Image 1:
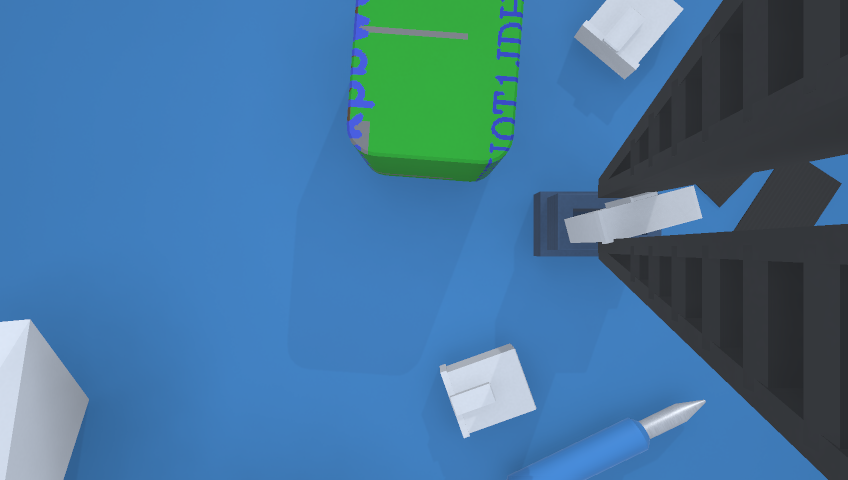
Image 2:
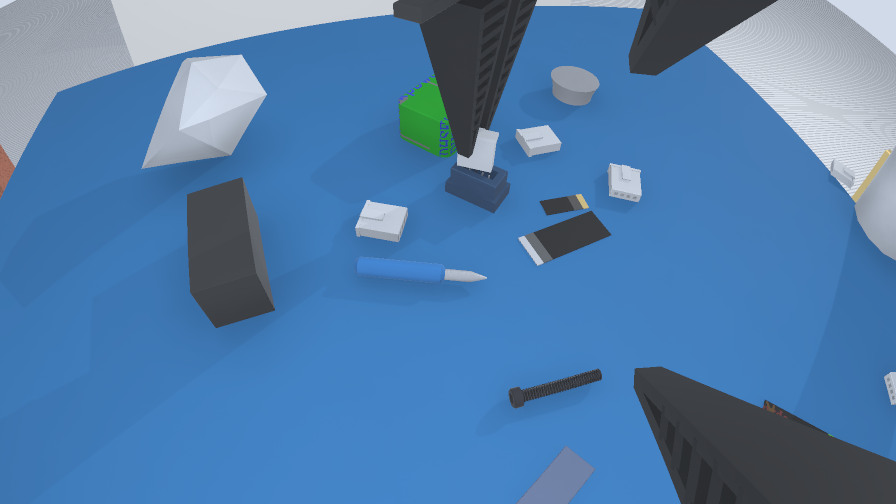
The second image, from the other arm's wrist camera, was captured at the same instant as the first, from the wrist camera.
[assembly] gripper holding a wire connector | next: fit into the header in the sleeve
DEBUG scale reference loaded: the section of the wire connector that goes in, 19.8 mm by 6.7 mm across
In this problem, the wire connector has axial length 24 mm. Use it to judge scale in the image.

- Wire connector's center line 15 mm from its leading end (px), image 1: (629, 217)
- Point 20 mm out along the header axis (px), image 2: (482, 142)
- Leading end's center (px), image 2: (475, 165)
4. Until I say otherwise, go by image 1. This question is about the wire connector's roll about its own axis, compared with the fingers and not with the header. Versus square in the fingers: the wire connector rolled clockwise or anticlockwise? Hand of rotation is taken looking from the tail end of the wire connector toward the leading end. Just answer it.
Anticlockwise
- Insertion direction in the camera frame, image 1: [0.00, 0.00, 1.00]
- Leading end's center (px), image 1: (601, 221)
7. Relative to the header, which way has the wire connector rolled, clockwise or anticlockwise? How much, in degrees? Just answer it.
15° anticlockwise
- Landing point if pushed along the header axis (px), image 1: (599, 222)
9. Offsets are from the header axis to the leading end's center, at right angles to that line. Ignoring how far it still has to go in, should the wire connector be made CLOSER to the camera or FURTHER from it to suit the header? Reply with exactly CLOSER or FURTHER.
FURTHER
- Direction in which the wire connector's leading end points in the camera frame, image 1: [0.00, 0.00, 1.00]
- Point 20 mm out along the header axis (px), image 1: (649, 216)
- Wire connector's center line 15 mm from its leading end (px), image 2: (477, 145)
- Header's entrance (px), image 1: (610, 221)
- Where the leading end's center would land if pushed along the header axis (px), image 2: (474, 167)
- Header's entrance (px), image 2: (479, 169)
